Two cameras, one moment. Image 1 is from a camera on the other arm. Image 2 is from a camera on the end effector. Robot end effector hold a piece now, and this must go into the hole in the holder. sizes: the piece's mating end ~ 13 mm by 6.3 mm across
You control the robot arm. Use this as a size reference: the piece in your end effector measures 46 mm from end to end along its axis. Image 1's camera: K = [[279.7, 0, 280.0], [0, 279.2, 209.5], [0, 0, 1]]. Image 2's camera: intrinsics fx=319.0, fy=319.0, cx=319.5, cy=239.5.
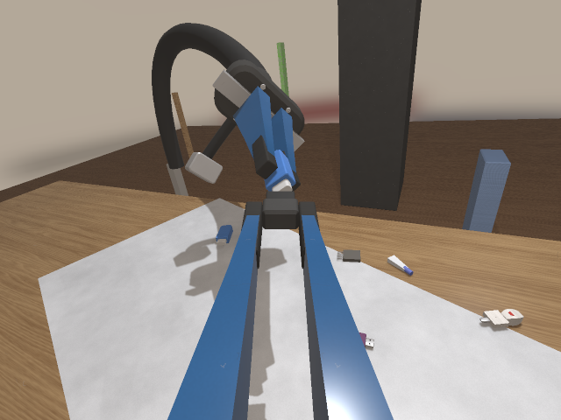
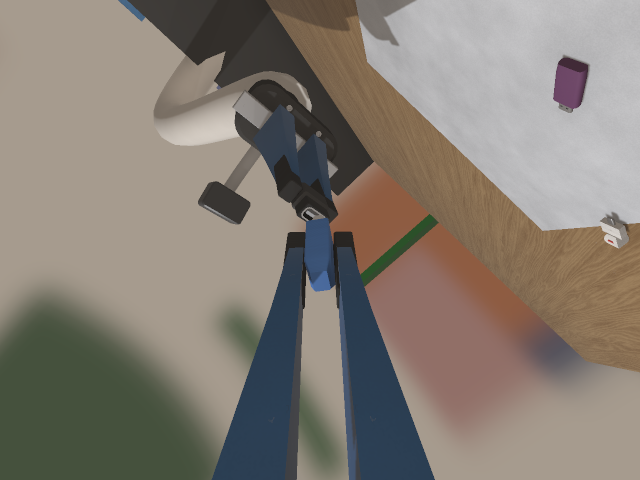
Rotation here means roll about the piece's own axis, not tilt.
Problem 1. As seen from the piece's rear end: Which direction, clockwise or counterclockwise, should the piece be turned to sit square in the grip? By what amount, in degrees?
Clockwise, 10 degrees
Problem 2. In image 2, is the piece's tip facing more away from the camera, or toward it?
Away
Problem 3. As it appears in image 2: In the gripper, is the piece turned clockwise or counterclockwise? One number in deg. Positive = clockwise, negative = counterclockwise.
-10
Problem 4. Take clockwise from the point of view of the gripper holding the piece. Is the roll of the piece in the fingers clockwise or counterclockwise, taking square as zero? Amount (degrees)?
Counterclockwise, 10 degrees
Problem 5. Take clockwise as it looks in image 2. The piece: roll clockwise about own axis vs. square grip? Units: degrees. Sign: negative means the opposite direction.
-10
